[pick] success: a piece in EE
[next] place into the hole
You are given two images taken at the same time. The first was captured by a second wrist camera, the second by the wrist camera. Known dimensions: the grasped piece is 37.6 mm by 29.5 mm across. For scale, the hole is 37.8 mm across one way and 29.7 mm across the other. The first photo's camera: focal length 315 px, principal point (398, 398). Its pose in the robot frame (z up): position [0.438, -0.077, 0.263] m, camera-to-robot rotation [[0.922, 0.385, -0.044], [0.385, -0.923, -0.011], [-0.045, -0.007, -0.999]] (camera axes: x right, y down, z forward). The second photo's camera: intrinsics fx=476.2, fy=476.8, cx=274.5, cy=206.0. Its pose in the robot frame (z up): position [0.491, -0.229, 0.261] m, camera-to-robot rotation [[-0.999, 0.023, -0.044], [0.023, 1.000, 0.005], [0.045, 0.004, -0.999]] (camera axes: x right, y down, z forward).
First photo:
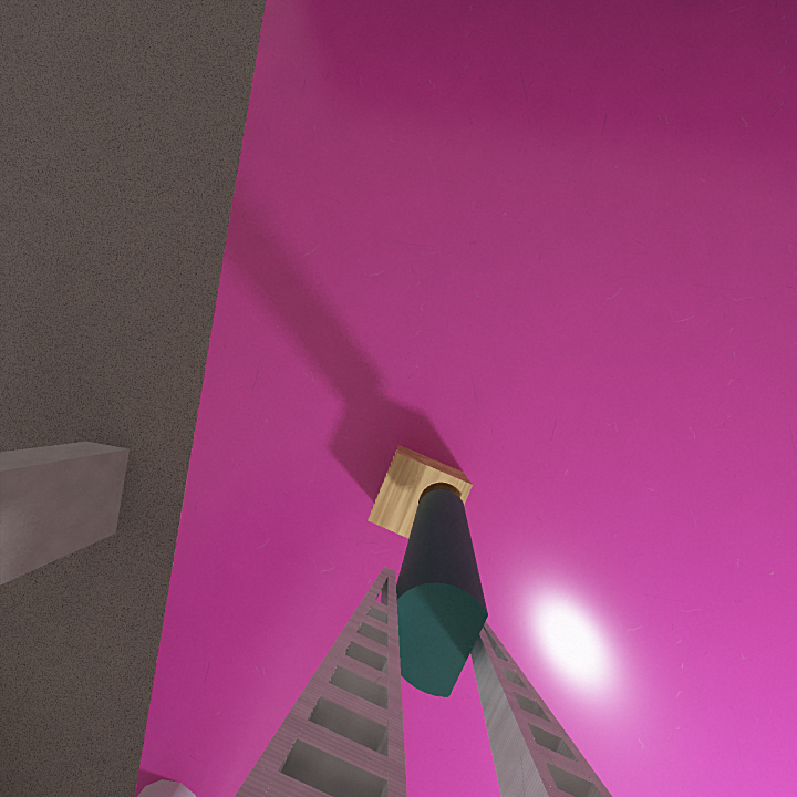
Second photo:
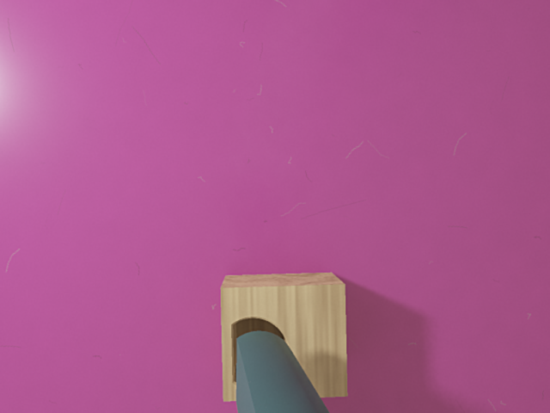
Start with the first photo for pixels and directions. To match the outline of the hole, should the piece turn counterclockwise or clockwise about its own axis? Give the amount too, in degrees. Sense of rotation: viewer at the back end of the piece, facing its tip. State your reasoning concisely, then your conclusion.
Across its tip, its midline runs from (423, 505) to (459, 524)
Matched to the hole, that would run from (423, 506) to (460, 523)
So it's rolled about 2° clockwise
Final answer: Counterclockwise, 2°
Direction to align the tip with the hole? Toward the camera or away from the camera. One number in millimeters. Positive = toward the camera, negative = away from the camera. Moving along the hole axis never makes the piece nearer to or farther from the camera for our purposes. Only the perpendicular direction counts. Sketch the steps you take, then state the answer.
The first photo: tip at (441, 514), hole at (441, 505)
The second photo: tip at (258, 368), hole at (253, 353)
Let g be the gap along the axis, d the offset away from the first photo's camera, and s the offset to the right in the first photo
s ≈ -1.6 mm
In the first photo it looks 6.4 mm out along the axis: 0.32 g + 0.95 d + 0.01 s = 6.4
In the second photo it looks 7.5 mm out along the axis: 0.3 g - 0.74 d + 0.6 s = 7.5
Solving: g = 24.5 mm, d = -1.5 mm
Final answer: -1.5
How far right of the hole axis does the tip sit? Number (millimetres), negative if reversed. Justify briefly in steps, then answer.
Tip at (441, 514), hole at (441, 505)
Gap along the axis ≈ 24.6 mm
Pushed straight in, it lands at (438, 503)
Its miss has a component of 2.0 px left
Scale that way ≈ 1.21 px/mm
Offset = 2.0 / 1.21 = 1.7 mm
Final answer: -1.7
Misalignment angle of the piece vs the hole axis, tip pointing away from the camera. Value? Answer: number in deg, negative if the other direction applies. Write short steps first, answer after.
Tip at (441, 514)
50 mm back along its center line: (441, 542)
If it were straight, that would be at (449, 545)
The difference has a component of 4.8 px toward the camera
At about 1.71 px/mm, that's 4.8 / 1.71 = 2.8 mm
Its back end leans asin(2.8 / 50) = 3° that way, so its tip points away from the camera
Final answer: 3
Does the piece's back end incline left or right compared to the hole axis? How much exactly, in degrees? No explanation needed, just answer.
Left, 5°
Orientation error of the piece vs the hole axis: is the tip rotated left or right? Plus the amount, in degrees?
Right, 5°
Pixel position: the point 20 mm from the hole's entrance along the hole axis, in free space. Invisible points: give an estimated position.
(443, 514)
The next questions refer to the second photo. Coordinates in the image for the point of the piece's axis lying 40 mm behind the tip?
(268, 401)
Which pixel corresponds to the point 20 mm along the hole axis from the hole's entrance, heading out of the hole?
(253, 365)
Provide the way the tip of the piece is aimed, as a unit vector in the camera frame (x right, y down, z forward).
[-0.15, 0.00, 0.99]
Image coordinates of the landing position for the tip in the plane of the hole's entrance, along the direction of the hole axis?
(257, 353)
